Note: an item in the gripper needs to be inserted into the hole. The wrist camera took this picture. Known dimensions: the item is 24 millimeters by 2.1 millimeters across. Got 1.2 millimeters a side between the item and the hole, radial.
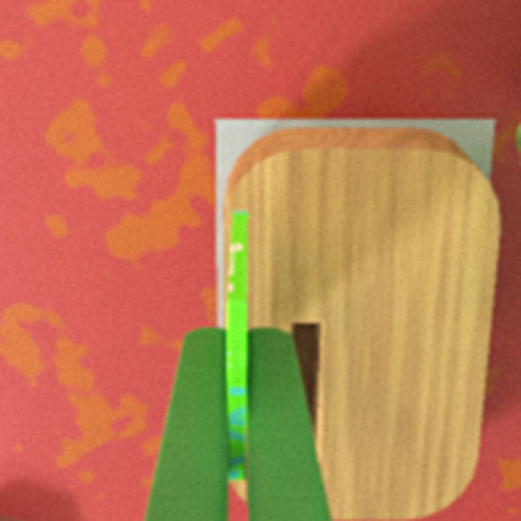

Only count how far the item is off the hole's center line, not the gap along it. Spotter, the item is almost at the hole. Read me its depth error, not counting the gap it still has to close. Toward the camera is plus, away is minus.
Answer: +20.5 mm

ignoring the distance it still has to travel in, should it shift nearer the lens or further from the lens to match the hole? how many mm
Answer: further from the lens, 20.5 mm

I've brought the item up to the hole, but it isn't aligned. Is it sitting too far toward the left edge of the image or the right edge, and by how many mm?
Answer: The left edge, 8.3 mm

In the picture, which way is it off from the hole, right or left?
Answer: left

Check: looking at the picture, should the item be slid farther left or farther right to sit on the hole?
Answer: Farther right

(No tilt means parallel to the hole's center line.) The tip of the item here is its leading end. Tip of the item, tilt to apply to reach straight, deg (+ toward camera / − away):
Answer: -2.8°

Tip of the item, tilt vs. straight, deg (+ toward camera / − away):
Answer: 2.8°
